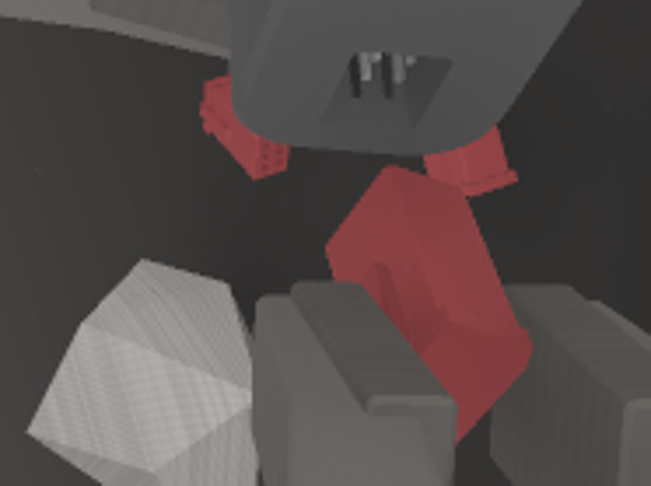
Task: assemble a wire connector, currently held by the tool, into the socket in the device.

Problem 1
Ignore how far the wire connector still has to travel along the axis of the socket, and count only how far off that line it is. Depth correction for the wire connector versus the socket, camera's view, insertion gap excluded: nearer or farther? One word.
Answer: nearer

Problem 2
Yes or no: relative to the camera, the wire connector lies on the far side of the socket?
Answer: Yes

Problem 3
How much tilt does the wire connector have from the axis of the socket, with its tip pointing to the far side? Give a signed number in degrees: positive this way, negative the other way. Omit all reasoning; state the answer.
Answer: 18

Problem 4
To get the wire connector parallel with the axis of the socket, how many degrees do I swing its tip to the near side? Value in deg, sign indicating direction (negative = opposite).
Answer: 18

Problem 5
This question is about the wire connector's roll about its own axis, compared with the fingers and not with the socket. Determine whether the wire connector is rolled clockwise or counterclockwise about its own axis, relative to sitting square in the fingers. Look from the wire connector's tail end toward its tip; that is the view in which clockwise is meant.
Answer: clockwise

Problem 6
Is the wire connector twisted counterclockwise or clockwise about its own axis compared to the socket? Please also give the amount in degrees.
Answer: clockwise, 18 degrees

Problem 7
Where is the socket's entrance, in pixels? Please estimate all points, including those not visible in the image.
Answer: (384, 93)

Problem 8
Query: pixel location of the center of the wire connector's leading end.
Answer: (392, 218)

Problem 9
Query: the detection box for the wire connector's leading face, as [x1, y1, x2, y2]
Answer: [321, 161, 465, 272]

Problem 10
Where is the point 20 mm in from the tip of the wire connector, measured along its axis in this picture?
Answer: (447, 375)

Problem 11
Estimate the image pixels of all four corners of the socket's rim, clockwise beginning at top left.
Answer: (354, 50), (456, 59), (412, 132), (317, 124)

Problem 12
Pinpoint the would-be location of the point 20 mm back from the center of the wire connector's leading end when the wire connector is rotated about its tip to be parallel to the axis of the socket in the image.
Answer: (415, 417)

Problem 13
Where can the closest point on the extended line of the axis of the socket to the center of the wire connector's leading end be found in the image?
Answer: (389, 134)

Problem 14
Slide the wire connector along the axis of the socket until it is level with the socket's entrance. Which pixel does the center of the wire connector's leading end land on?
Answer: (387, 178)
